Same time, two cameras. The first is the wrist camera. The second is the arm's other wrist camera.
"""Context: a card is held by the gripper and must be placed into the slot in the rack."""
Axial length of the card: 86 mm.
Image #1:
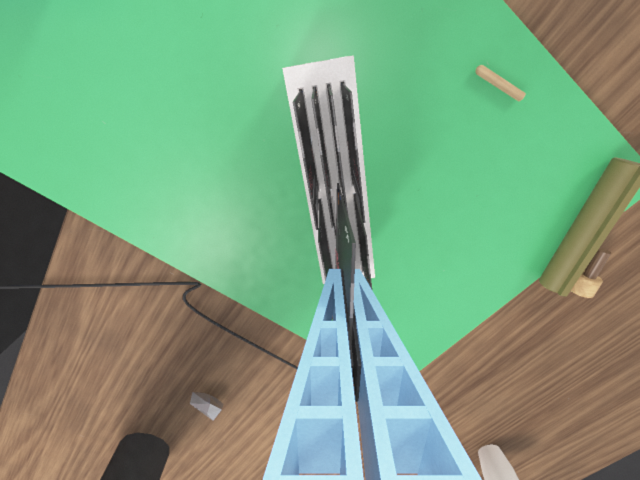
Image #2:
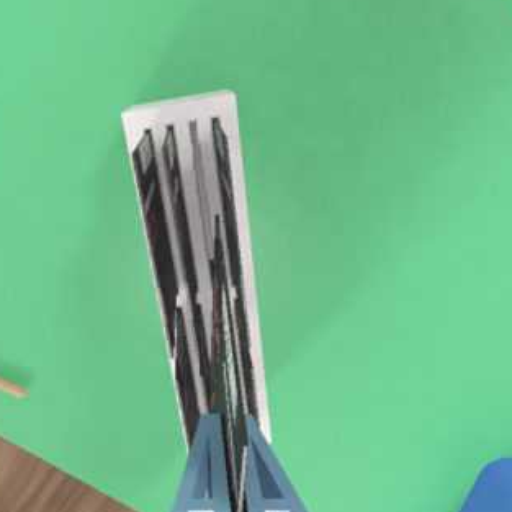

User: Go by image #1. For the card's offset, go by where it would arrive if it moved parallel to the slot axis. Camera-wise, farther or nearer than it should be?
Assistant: Nearer

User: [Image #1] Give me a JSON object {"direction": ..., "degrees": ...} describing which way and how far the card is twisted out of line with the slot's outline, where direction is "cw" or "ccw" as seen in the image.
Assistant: {"direction": "cw", "degrees": 9.0}

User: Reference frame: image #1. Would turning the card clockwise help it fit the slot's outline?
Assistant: No.

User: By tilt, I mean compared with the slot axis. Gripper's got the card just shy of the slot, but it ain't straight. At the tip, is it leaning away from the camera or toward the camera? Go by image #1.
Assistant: Away
